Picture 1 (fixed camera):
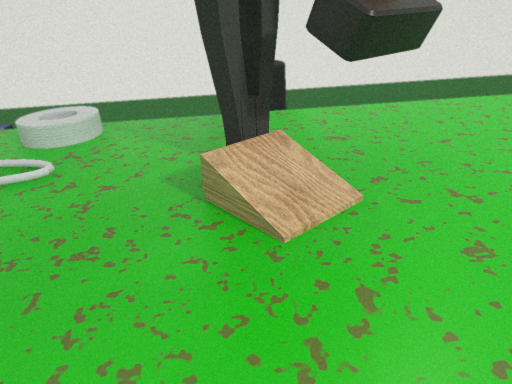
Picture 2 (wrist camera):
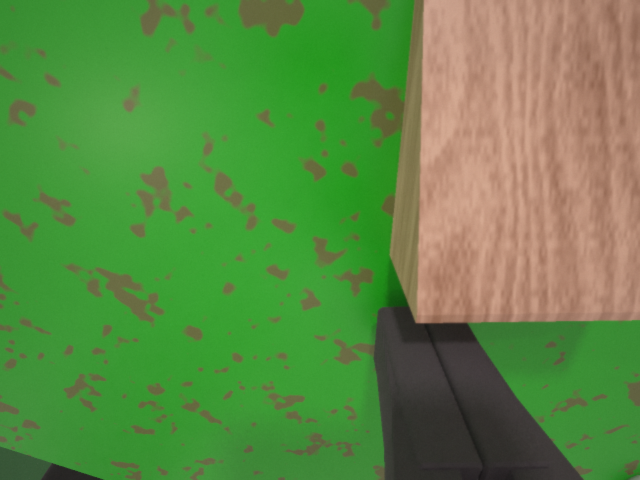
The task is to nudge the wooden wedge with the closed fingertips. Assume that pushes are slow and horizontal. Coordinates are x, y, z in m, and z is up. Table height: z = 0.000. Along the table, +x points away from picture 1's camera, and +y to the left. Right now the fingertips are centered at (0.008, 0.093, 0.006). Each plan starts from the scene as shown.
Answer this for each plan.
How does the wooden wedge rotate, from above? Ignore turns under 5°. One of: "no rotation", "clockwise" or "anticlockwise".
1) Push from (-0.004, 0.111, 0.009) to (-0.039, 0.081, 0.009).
no rotation
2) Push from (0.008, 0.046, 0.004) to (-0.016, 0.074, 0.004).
anticlockwise
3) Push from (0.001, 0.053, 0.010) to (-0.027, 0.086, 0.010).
anticlockwise
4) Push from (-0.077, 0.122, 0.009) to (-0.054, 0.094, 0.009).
no rotation
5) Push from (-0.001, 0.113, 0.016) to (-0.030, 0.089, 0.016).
no rotation
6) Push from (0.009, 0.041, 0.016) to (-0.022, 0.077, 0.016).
anticlockwise
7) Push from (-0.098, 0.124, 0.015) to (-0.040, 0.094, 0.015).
clockwise
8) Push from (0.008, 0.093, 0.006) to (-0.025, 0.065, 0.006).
clockwise
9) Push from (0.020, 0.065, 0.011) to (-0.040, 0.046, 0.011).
clockwise
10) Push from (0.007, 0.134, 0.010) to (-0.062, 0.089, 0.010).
anticlockwise
